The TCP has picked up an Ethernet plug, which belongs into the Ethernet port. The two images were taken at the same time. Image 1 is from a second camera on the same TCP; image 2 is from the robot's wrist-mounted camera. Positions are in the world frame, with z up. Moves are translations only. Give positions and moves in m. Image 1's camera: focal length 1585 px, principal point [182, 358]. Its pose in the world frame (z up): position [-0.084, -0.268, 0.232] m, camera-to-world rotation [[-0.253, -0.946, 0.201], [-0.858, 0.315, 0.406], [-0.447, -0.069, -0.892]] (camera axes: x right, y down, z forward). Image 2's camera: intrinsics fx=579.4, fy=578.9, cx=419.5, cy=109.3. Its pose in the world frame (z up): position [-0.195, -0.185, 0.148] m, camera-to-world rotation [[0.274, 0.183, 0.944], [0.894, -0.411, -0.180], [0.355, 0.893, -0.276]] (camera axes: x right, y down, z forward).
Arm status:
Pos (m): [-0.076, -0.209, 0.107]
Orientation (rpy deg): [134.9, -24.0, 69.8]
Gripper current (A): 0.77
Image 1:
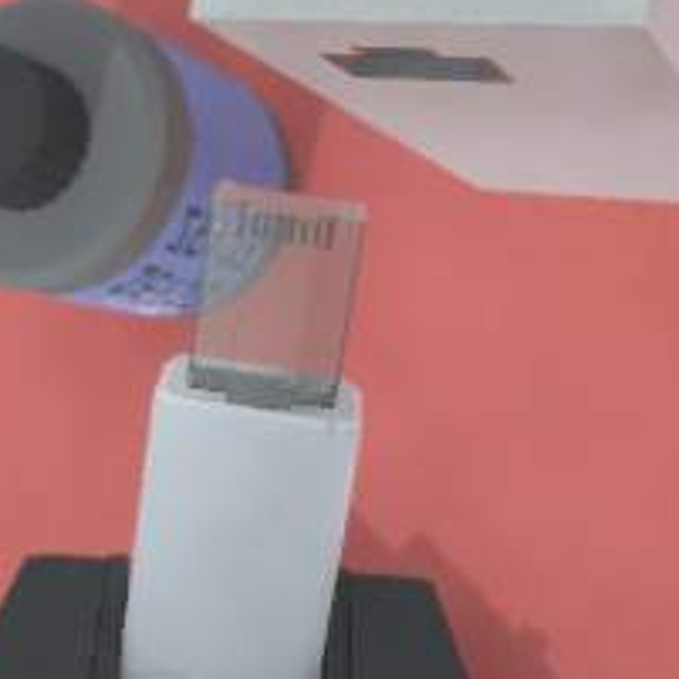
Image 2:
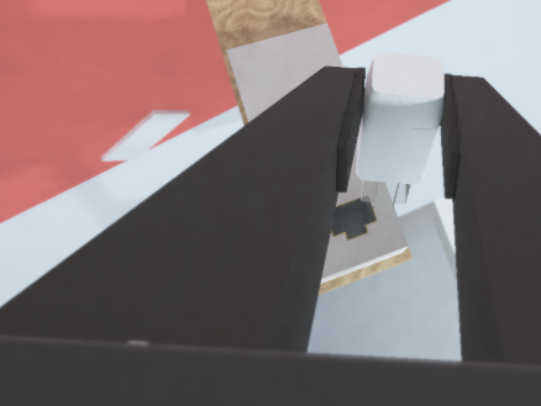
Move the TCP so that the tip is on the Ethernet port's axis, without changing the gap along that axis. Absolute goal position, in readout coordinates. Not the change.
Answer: [-0.080, -0.217, 0.108]
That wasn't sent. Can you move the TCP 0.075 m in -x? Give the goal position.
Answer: [-0.151, -0.209, 0.107]
